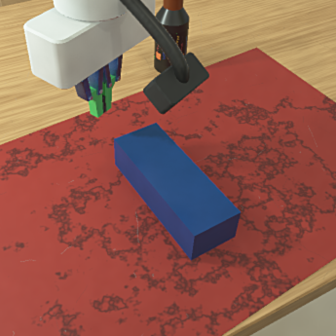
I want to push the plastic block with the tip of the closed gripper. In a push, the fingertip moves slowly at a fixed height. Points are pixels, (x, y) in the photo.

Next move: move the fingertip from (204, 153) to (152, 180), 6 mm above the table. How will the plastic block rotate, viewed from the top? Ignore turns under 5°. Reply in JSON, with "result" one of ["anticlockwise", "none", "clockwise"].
{"result": "anticlockwise"}
